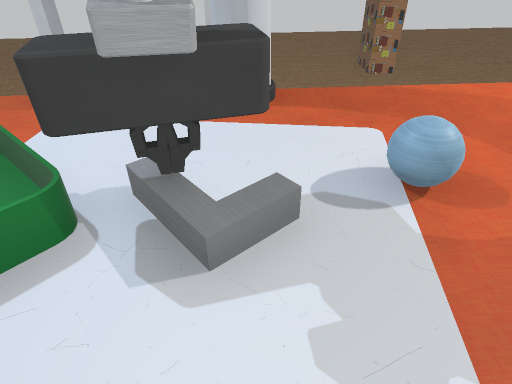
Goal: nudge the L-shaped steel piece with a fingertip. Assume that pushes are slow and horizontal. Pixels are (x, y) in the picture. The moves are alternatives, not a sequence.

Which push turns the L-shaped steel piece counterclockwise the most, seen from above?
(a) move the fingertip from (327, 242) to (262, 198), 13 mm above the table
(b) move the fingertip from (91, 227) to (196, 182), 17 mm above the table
(a)
